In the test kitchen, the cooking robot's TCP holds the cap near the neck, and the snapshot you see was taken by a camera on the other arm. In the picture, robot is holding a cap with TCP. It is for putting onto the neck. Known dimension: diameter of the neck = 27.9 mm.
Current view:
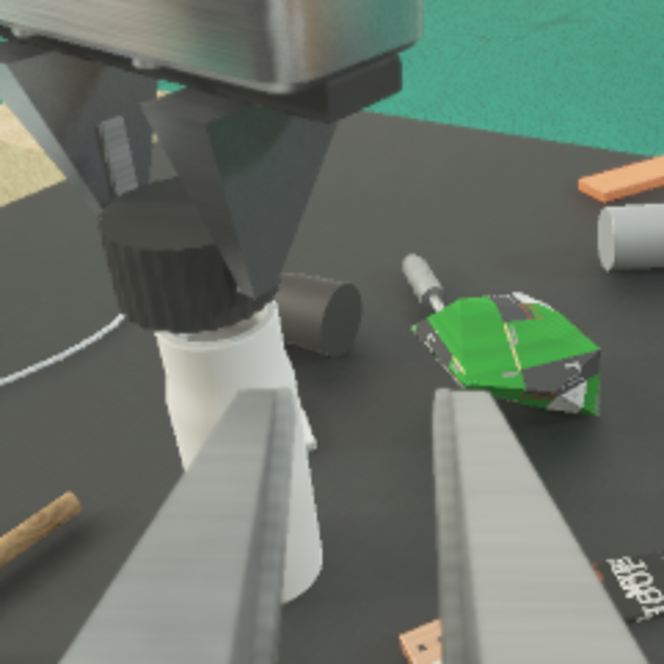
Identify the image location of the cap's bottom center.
(199,288)
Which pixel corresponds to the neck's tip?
(216,314)
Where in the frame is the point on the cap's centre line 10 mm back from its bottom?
(192,247)
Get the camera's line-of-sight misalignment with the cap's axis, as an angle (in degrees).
60 deg
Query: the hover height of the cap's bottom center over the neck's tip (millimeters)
10.0 mm
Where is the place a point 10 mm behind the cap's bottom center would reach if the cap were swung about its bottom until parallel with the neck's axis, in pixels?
(190,247)
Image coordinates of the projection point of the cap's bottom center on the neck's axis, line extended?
(208,276)
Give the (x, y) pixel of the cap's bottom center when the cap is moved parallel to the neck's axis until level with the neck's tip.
(208,327)
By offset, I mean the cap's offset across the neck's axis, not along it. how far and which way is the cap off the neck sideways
2.3 mm left
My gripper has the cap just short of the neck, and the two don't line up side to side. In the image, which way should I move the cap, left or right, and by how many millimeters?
Right, 2.3 mm
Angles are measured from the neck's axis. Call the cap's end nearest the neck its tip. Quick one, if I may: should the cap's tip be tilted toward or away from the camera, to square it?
Toward
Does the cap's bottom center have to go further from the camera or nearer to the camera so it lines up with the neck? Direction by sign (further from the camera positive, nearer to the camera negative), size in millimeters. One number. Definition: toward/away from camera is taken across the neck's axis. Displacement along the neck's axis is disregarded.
5.0
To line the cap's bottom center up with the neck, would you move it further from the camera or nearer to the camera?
further
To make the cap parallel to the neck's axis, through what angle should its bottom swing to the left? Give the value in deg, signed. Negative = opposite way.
-2
